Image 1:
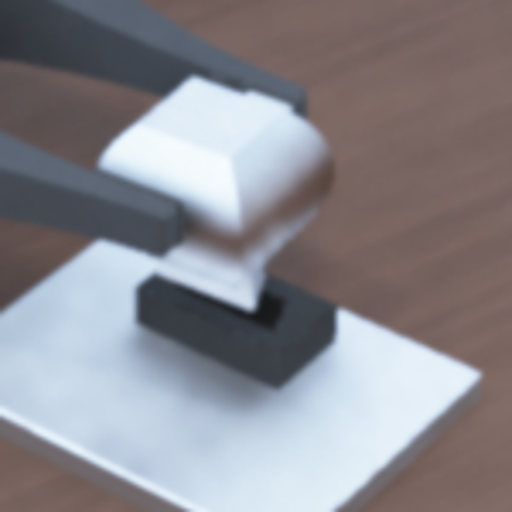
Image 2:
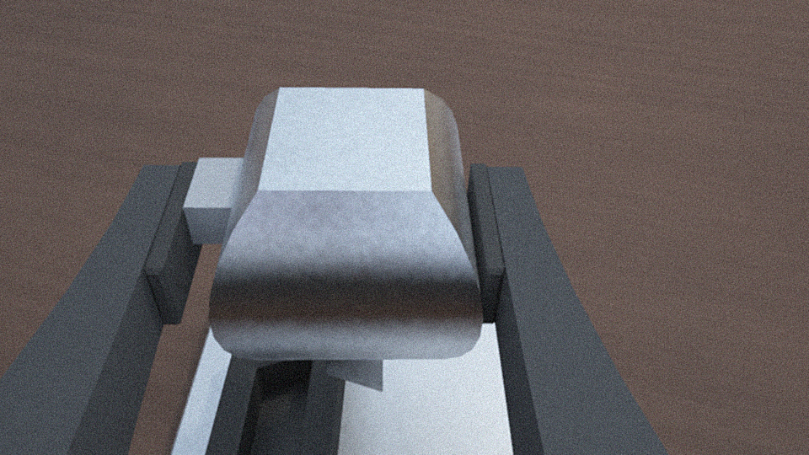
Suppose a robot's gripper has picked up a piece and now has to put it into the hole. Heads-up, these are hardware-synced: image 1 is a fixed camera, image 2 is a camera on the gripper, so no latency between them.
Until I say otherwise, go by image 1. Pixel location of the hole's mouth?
(236, 294)

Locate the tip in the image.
(216, 281)

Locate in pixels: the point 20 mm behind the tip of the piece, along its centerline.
(213, 196)

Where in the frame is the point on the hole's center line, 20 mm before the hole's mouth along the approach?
(238, 211)

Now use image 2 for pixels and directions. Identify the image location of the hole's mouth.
(275, 410)

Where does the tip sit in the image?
(356, 332)

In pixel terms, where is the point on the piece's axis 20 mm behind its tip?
(353, 242)

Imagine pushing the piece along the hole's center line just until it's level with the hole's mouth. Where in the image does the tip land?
(361, 384)

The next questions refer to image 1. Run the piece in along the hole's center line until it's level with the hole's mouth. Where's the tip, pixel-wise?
(214, 338)

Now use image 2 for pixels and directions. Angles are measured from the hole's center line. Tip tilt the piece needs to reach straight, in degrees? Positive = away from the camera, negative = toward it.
-2.1°

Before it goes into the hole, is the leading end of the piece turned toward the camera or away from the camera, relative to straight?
away

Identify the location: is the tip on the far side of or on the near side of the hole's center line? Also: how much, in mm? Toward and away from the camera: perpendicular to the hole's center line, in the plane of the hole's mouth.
1.4 mm to the far side

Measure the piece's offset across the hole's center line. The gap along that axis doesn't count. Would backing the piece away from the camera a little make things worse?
Yes

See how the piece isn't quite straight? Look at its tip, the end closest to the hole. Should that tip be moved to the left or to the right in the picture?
Right

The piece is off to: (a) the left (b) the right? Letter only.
b

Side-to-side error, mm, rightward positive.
14.9 mm

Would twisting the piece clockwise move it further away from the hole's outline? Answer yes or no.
No

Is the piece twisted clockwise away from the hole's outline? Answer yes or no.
No

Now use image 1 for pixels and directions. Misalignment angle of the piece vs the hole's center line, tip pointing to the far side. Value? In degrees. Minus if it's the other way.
0.9

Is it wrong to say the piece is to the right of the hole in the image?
Yes

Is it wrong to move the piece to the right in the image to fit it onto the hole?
No
